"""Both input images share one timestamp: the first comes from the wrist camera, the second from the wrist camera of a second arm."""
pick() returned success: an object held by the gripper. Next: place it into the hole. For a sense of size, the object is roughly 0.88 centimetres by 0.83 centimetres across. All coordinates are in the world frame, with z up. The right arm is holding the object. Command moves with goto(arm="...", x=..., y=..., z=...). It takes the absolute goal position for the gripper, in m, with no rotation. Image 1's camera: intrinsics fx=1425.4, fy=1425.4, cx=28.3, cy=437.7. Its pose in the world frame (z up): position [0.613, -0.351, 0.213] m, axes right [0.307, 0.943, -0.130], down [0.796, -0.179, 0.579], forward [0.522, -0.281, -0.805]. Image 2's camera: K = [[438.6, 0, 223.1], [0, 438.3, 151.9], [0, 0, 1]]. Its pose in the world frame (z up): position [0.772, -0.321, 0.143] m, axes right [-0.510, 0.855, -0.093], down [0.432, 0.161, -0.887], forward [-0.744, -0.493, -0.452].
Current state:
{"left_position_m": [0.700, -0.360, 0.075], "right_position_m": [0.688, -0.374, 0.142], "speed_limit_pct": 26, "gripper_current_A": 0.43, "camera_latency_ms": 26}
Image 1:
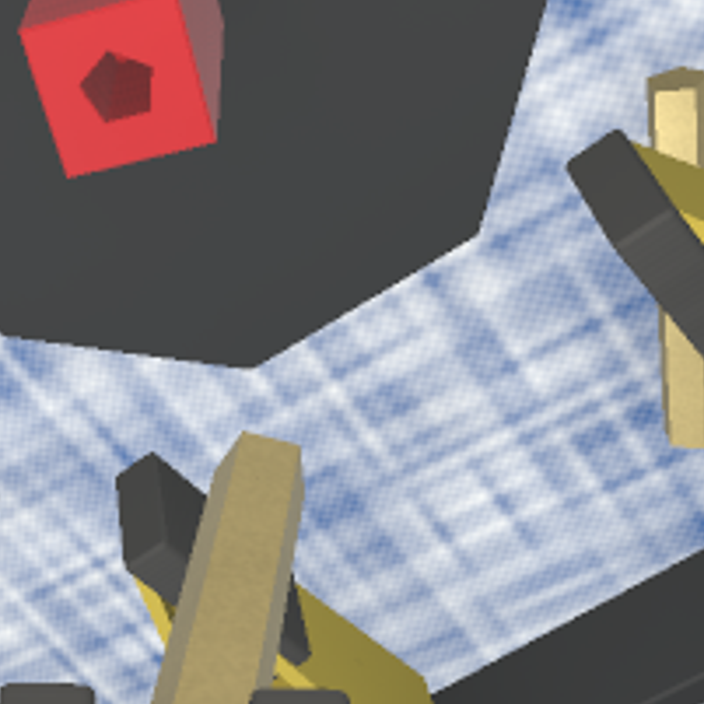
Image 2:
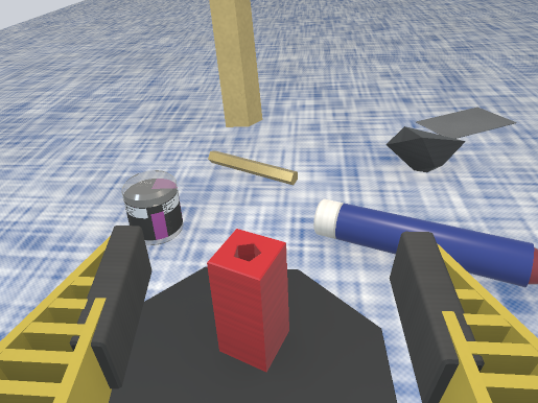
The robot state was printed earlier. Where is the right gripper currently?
[0.688, -0.374, 0.142]
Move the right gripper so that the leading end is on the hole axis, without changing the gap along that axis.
goto(arm="right", x=0.669, y=-0.387, z=0.142)
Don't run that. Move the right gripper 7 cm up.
goto(arm="right", x=0.688, y=-0.374, z=0.212)
